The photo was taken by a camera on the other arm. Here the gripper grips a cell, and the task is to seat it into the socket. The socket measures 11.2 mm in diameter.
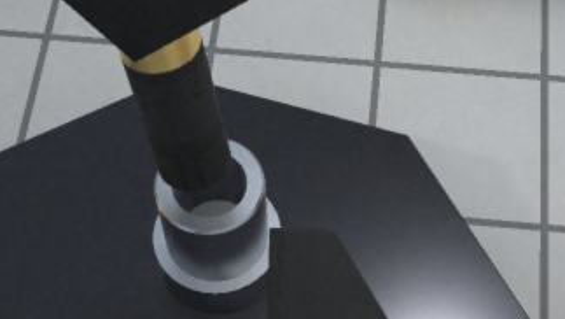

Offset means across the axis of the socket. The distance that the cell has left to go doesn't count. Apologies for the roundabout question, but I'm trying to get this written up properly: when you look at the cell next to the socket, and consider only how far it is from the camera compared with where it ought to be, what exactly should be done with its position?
Move it farther from the camera

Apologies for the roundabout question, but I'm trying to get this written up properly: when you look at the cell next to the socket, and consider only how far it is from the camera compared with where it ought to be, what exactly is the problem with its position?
It's too close to the camera

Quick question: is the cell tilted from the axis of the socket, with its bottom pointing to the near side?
Yes

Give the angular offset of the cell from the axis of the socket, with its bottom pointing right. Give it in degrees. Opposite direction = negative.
4.4

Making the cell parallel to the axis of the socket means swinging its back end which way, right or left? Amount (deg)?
4.4° right
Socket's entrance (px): (209, 183)
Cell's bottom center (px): (195, 163)
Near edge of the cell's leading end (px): (199, 190)
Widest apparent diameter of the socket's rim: 76 px
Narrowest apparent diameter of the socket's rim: 66 px
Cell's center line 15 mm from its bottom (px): (174, 92)
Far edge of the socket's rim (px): (204, 151)
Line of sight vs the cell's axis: 40.7°
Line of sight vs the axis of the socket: 28.8°
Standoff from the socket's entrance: 8.9 mm
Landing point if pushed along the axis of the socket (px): (200, 193)
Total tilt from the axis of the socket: 11.4°
